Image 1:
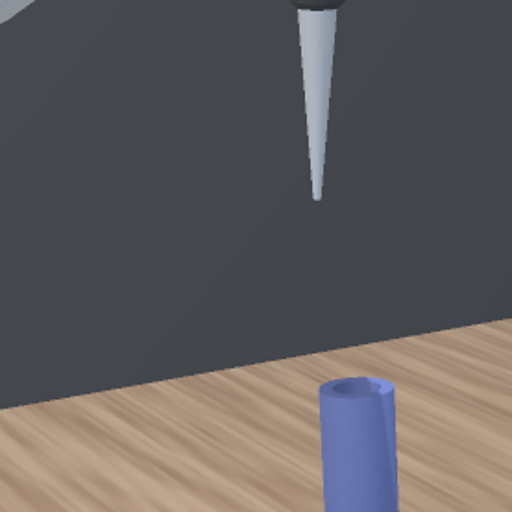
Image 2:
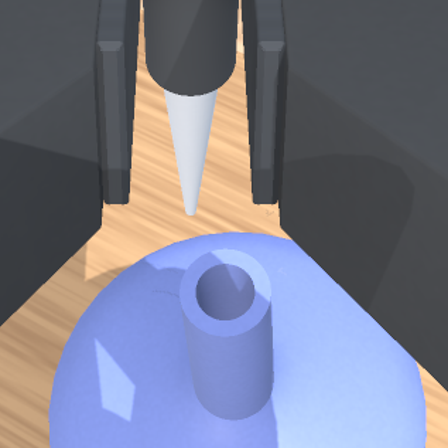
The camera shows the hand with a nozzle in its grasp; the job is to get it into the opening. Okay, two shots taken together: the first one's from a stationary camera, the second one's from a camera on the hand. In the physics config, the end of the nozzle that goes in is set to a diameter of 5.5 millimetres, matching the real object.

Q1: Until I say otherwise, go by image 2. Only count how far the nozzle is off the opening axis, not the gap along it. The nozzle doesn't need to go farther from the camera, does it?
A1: Yes, it does.
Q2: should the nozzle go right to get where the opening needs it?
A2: yes
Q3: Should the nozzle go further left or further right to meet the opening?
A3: right
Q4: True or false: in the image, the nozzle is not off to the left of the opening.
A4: False
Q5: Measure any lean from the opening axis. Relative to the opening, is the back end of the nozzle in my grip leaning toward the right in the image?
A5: Yes
